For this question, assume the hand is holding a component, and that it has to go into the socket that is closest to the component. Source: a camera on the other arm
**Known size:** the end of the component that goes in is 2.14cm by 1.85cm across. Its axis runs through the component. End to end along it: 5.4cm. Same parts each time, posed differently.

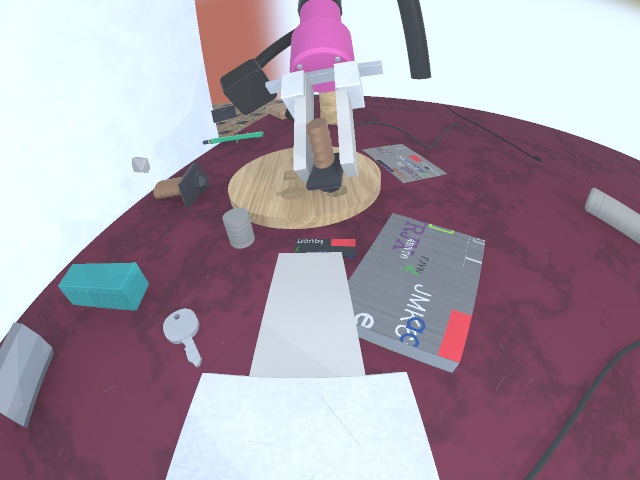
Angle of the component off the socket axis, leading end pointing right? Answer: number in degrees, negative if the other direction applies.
9

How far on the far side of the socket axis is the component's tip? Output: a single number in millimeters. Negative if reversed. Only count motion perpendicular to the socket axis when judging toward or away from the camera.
-4

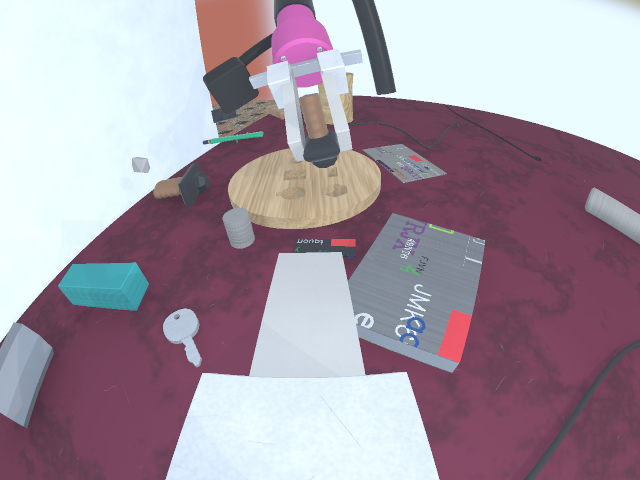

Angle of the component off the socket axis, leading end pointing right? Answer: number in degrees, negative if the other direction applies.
10

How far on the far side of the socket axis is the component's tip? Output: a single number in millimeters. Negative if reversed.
-1

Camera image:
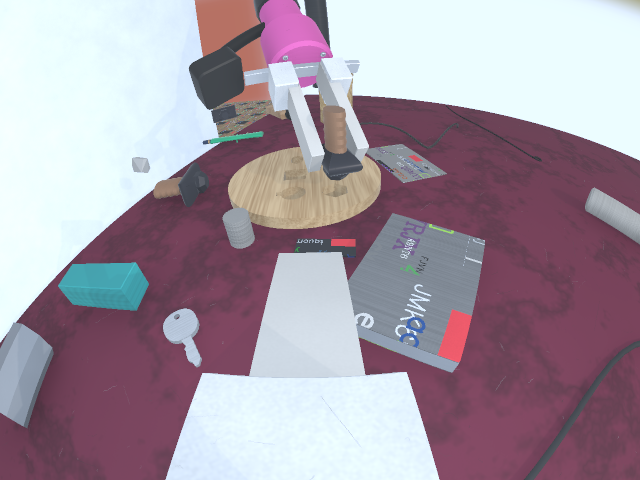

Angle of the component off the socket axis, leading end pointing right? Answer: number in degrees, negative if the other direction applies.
0

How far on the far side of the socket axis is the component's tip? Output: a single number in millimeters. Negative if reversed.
0

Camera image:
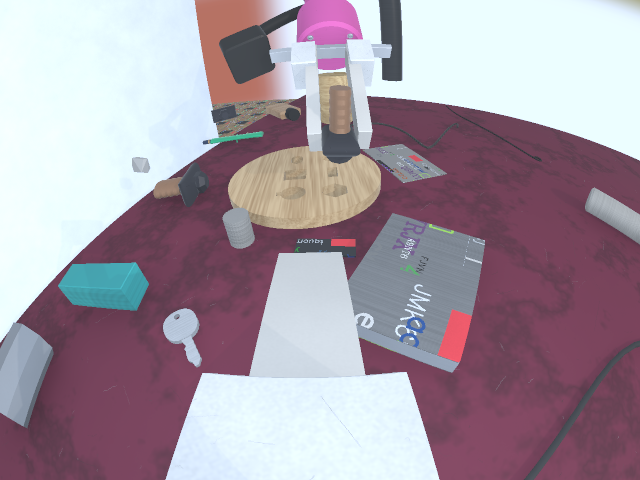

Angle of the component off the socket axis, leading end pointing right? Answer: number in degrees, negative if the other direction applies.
-3

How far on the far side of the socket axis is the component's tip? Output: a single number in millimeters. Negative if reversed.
-4

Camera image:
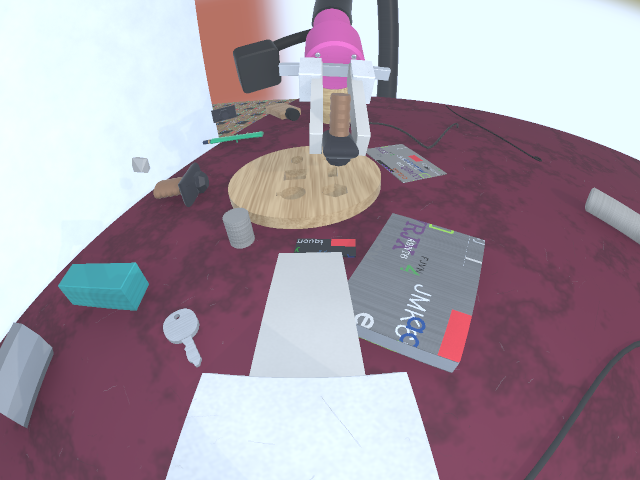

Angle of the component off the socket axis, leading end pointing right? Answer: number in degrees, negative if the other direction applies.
-5

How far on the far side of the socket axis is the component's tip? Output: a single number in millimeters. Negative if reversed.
5

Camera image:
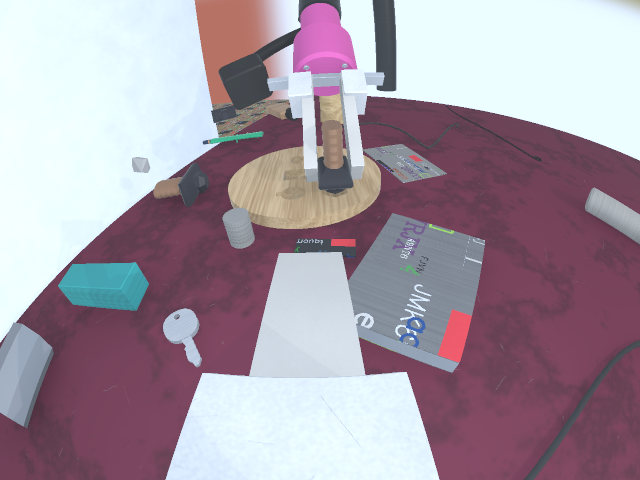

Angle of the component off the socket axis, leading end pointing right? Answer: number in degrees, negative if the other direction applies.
0

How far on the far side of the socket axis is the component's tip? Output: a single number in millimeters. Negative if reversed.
0

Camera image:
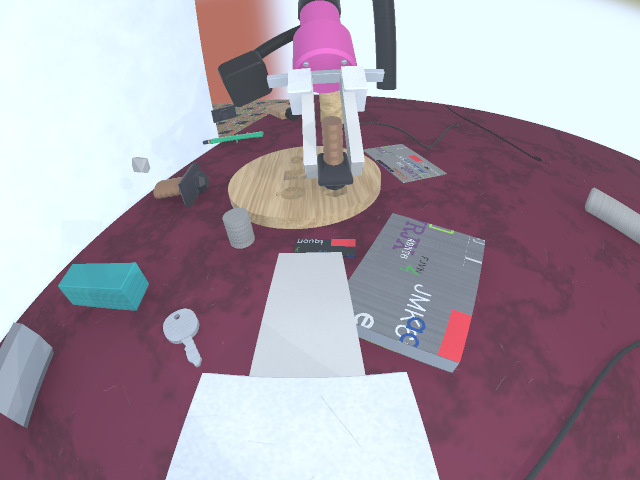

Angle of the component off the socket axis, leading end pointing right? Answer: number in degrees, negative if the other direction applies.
0

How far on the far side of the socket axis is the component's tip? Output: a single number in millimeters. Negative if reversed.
0

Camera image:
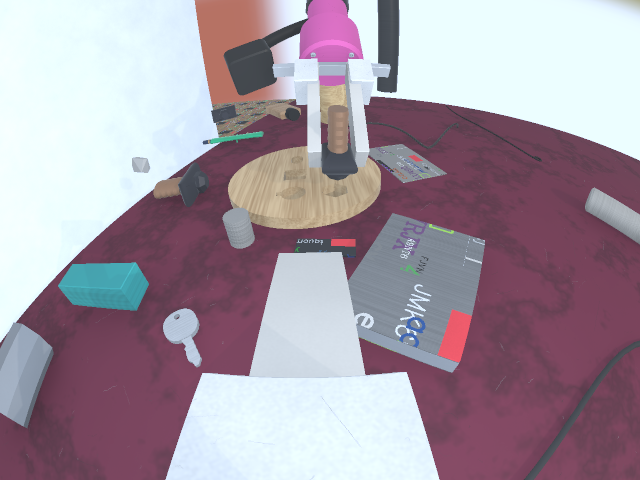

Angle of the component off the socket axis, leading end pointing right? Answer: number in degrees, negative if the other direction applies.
-3

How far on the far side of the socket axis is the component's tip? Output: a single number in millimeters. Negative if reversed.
1
